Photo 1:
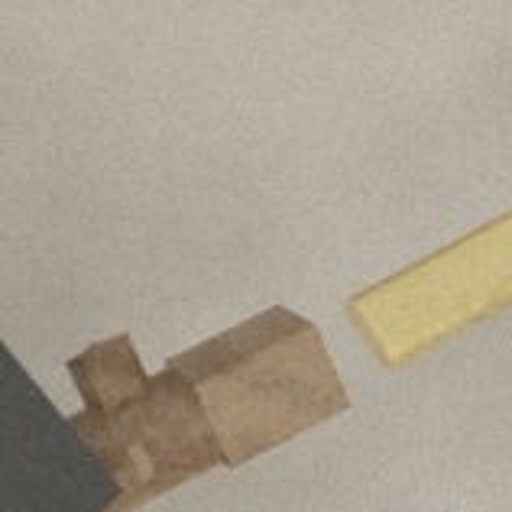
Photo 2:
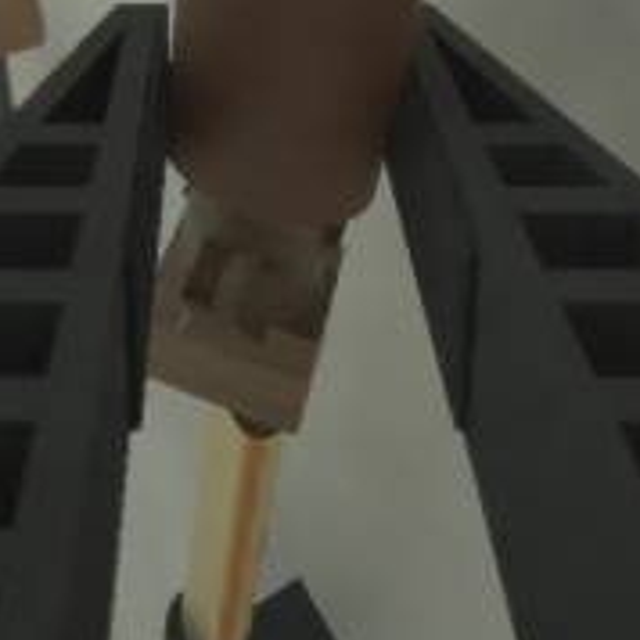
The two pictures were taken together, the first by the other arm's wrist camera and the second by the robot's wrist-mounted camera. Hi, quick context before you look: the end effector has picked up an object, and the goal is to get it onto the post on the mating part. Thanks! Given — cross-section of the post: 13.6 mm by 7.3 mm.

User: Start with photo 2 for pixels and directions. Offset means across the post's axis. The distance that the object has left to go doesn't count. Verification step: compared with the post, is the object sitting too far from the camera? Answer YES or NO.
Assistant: NO
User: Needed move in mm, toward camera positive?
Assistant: -1.6 mm
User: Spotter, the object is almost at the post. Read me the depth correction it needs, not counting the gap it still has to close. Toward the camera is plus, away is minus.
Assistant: -1.6 mm
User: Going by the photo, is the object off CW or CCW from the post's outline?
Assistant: It's off 40° CCW.
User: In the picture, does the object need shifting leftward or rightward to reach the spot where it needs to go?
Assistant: It needs shifting rightward.
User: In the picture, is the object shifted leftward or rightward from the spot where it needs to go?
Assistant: It's shifted leftward.
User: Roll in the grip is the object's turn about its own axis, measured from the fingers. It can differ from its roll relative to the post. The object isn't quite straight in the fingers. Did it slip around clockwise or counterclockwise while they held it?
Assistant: It slipped around clockwise, 19 degrees.
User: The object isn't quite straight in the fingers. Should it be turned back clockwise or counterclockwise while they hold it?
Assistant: It should be turned back counterclockwise, 19 degrees.
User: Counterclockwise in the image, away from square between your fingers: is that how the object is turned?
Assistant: No
